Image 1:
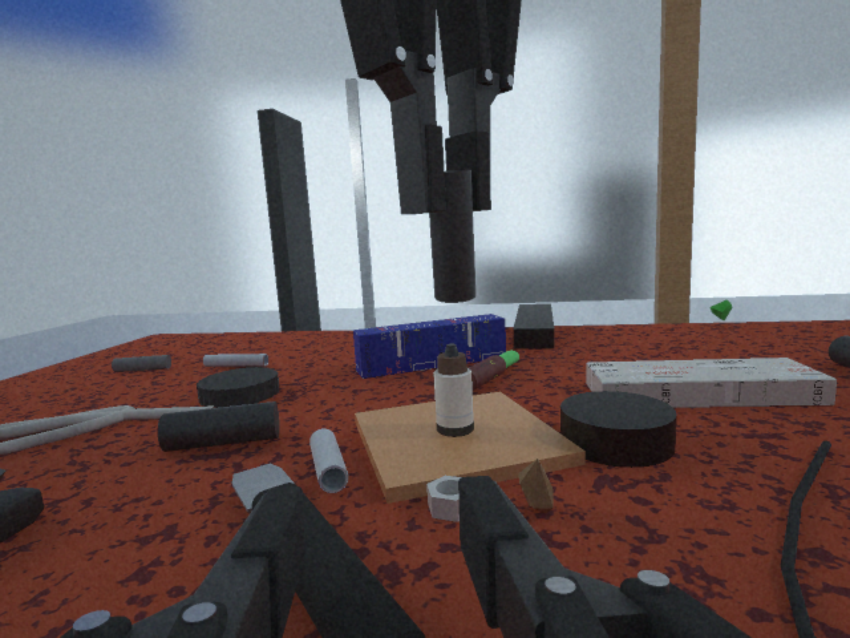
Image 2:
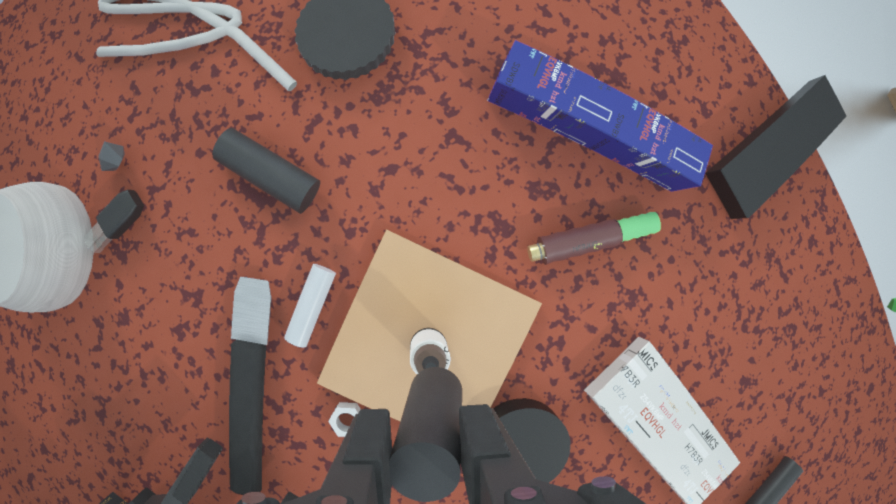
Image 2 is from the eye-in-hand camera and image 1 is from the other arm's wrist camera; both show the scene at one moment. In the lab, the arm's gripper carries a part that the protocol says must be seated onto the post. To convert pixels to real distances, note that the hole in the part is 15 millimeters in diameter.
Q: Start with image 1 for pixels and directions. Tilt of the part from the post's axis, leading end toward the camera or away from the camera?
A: away
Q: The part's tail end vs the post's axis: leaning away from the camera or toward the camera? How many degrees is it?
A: toward, 8.0°
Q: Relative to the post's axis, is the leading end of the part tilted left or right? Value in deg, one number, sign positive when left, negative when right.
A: -0.4
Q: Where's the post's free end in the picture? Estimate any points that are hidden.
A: (451, 344)
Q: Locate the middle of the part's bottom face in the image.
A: (455, 297)
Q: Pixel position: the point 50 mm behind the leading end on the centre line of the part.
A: (449, 183)
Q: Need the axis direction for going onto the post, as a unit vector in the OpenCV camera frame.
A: [0.06, 0.98, 0.18]
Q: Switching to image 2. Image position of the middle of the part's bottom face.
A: (436, 390)
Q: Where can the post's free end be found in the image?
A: (430, 367)
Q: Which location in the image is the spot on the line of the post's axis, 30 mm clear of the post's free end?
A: (433, 389)
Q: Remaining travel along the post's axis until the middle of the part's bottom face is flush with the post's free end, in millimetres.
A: 22 mm
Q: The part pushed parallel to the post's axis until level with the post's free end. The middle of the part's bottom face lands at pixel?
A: (434, 374)
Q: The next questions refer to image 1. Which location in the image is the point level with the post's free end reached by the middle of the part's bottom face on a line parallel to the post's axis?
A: (457, 345)
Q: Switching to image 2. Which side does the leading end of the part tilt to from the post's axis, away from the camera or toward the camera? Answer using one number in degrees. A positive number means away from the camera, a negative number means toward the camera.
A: -4.9
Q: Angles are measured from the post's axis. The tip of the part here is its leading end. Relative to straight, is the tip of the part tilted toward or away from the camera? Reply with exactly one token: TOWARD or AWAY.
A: TOWARD
